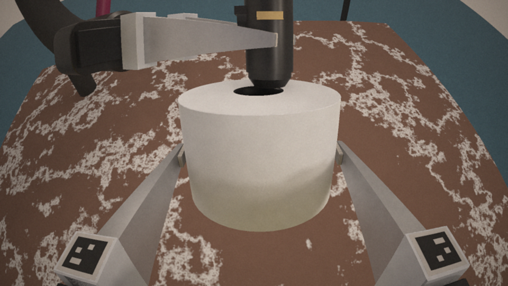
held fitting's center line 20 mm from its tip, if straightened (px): [269, 50]

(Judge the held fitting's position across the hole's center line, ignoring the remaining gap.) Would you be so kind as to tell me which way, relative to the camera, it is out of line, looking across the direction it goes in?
Away from the camera

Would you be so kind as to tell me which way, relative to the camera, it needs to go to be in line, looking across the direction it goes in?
Toward the camera
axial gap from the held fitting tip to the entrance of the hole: 0.2 mm
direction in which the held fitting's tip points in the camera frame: [0.03, 0.92, 0.40]
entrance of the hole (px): [258, 90]
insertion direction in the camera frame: [0.03, 0.92, 0.40]

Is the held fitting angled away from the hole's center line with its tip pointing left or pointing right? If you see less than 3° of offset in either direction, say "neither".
neither
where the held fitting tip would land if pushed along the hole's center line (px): [269, 85]
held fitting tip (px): [269, 85]
